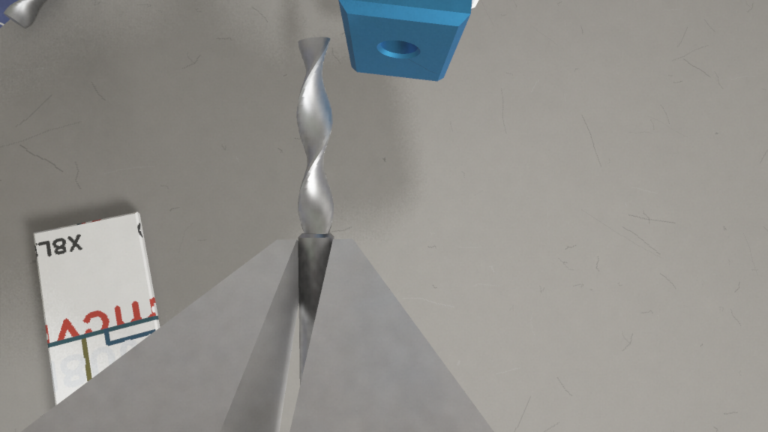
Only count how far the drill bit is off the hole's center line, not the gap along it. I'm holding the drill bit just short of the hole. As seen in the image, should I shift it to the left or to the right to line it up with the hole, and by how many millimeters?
To the right, 16.9 mm

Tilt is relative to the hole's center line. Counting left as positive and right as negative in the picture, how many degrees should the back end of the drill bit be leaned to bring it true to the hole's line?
7°

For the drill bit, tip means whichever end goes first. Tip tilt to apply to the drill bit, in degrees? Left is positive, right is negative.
-7°
